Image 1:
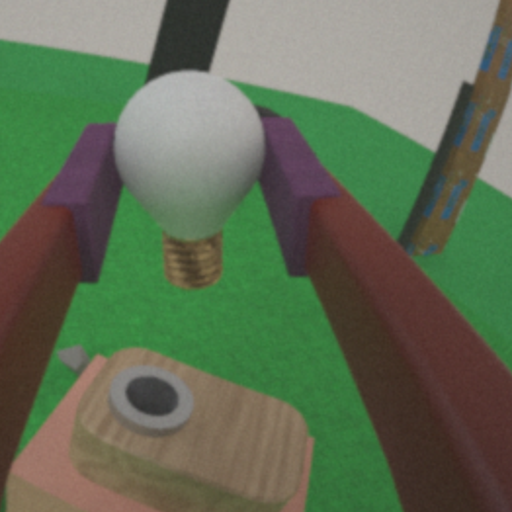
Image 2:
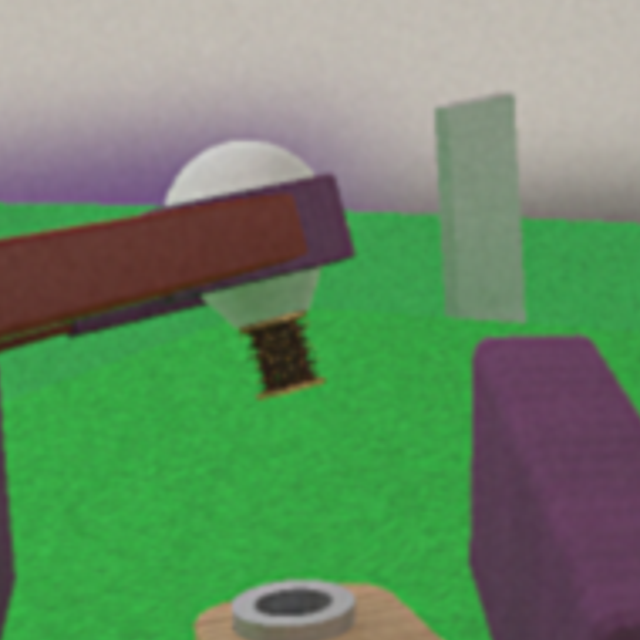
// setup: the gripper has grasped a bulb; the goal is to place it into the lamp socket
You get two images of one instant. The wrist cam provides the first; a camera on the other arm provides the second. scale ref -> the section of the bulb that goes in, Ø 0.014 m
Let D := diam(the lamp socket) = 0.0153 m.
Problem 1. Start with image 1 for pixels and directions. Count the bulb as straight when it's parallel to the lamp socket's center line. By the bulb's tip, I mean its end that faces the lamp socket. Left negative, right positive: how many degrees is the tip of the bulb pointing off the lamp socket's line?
16°
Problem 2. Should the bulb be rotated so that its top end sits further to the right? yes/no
yes
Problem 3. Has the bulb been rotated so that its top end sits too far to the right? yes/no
no
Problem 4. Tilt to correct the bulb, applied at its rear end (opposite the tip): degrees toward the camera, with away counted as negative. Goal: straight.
-5°
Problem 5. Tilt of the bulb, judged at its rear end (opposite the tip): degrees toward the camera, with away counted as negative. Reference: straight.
5°
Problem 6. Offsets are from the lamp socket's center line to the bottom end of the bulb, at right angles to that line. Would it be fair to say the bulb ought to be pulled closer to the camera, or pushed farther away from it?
pulled
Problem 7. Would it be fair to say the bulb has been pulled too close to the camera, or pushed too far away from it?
pushed
